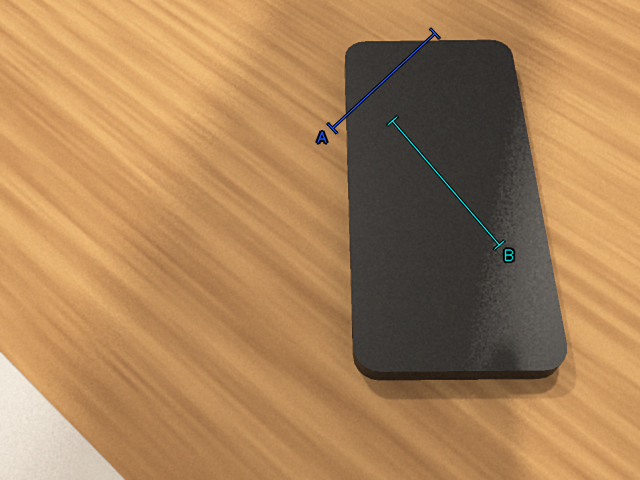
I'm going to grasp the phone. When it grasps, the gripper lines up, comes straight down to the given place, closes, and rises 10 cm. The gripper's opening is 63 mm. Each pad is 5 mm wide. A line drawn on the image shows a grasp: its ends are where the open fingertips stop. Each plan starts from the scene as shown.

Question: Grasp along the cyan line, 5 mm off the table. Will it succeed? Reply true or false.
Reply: false

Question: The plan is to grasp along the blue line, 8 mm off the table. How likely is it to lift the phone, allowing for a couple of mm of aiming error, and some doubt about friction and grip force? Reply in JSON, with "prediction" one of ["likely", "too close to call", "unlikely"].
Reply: {"prediction": "unlikely"}

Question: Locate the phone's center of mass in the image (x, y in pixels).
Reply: (441, 189)
